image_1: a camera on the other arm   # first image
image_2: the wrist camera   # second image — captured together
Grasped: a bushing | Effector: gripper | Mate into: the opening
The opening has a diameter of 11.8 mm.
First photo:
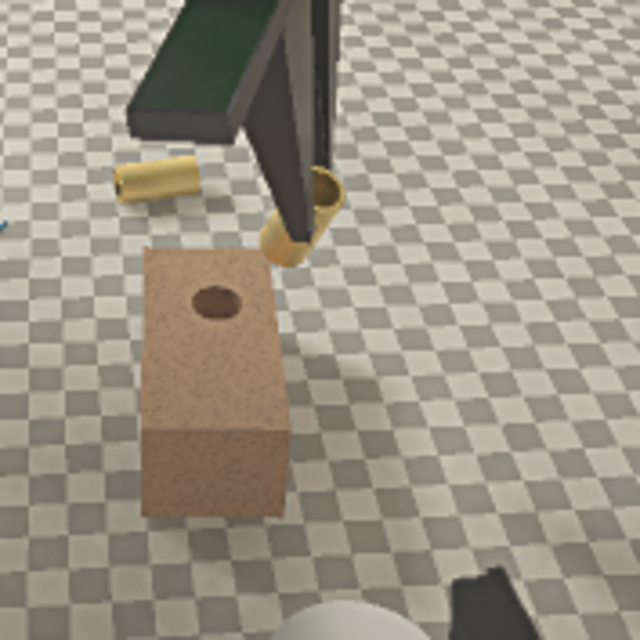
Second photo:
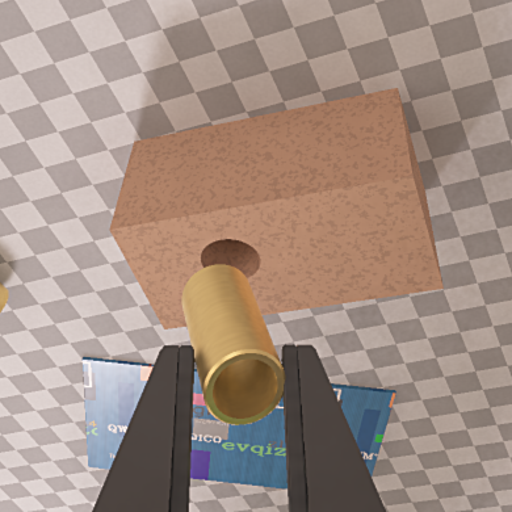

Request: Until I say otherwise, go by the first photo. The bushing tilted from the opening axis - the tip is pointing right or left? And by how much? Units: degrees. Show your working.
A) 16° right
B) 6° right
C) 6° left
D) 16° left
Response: Tip at (283, 244)
20 mm back along its center line: (314, 196)
If it were straight, that would be at (288, 169)
The difference has a component of 26.6 px right
At about 4.8 px/mm, that's 26.6 / 4.8 = 5.5 mm
Its rear end leans asin(5.5 / 20) = 16° that way, so its tip points left
So: D
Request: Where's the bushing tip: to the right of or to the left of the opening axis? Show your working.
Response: Tip at (283, 244), opening at (216, 303)
Gap along the axis ≈ 20.0 mm
Pushed straight in, it lands at (278, 314)
Its miss has a component of 62.1 px right
Scale that way ≈ 4.41 px/mm
Offset = 62.1 / 4.41 = 14.1 mm
So: right
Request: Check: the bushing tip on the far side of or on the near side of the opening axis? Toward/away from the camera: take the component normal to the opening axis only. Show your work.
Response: The first photo: tip at (283, 244), opening at (216, 303)
The second photo: tip at (216, 296), opening at (230, 260)
Let g be the gap along the axis, d the offset away from the first photo's camera, and s the offset to the right in the first photo
s ≈ 14.1 mm
In the first photo it looks 13.4 mm out along the axis: 0.76 g + 0.65 d - 0.02 s = 13.4
In the second photo it looks -1.7 mm across the axis (right is positive): -0.96 d - 0.28 s = -1.7
Solving: g = 20.0 mm, d = -2.3 mm
So: near side
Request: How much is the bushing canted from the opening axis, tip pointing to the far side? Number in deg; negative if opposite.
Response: 20
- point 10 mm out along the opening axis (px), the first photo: (218, 268)
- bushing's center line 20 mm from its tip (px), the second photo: (240, 374)
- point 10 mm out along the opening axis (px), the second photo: (226, 303)
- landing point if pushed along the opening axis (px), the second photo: (226, 207)
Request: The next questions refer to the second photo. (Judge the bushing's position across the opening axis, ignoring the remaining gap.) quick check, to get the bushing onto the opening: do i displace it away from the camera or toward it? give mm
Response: away from the camera, 14.2 mm
